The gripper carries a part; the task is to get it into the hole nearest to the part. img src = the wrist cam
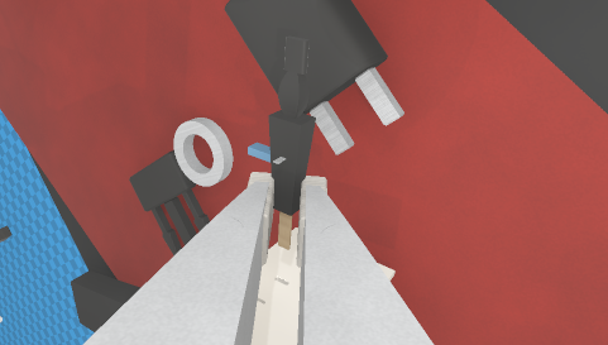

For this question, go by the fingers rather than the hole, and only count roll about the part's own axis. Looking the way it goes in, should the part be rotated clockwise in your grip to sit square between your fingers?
No
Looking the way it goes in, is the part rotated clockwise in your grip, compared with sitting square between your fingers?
Yes
